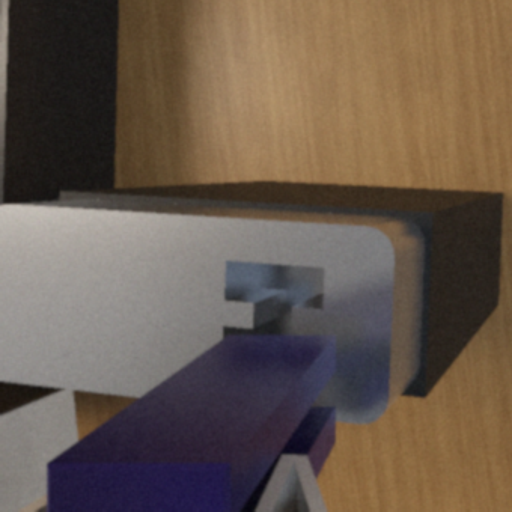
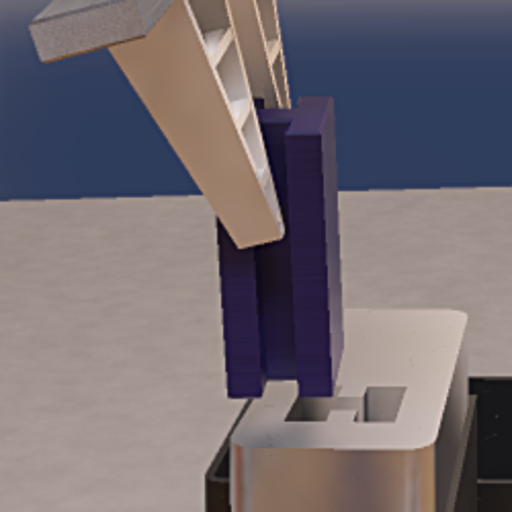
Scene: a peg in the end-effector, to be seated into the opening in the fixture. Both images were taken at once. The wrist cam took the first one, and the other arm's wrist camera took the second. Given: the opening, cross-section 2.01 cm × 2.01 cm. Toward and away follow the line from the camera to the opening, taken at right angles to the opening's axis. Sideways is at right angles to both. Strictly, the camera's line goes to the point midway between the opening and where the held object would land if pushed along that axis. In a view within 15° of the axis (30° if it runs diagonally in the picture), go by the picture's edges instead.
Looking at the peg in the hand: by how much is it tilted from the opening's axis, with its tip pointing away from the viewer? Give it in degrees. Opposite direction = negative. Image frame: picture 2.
11
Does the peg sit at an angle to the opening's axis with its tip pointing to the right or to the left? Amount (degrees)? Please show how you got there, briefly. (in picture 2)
Tip at (287, 373)
30 mm back along its center line: (279, 219)
If it were straight, that would be at (285, 209)
The difference has a component of 5.5 px to the left
At about 5.66 px/mm, that's 5.5 / 5.66 = 1.0 mm
Its rear end leans asin(1.0 / 30) = 2° that way, so its tip points to the right
Final answer: Right, 2 deg
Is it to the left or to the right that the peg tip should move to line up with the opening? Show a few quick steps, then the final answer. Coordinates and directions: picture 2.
Tip at (287, 373), opening at (347, 403)
Gap along the axis ≈ 7.6 mm
Pushed straight in, it lands at (288, 414)
Its miss has a component of 59.3 px to the left
Scale that way ≈ 5.48 px/mm
Offset = 59.3 / 5.48 = 10.8 mm
Final answer: Right
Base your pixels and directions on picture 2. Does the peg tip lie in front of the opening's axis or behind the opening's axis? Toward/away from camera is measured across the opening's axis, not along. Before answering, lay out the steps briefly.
Picture 2: tip at (287, 373), opening at (347, 403)
Picture 1: tip at (283, 387), opening at (272, 317)
Let g be the gap along the axis, d the offset away from picture 2's camera, and s the offset to the right in picture 2
s ≈ -10.8 mm
In picture 2 it looks 5.6 mm out along the axis: 0.95 g + 0.32 d + 0.01 s = 5.6
In picture 1 it looks 2.7 mm out along the axis: 0.51 g + 0.82 d - 0.26 s = 2.7
Solving: g = 7.7 mm, d = -4.9 mm
Final answer: In front
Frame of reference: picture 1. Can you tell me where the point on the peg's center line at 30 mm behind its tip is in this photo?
(214, 467)
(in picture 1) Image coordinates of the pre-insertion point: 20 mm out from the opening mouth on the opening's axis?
(209, 346)
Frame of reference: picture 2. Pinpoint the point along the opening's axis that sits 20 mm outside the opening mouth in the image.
(346, 297)
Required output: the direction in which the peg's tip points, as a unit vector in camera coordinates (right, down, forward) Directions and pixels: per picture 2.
[0.01, 0.97, 0.26]
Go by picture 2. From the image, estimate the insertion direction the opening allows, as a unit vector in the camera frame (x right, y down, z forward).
[0.00, 1.00, 0.07]
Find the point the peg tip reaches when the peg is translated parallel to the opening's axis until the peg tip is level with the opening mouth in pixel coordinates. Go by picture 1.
(302, 373)
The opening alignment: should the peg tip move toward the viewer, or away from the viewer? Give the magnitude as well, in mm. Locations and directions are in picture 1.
Away, 0.4 mm
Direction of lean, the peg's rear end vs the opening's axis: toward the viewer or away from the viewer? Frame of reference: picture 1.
Toward
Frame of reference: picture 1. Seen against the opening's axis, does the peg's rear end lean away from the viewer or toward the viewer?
Toward
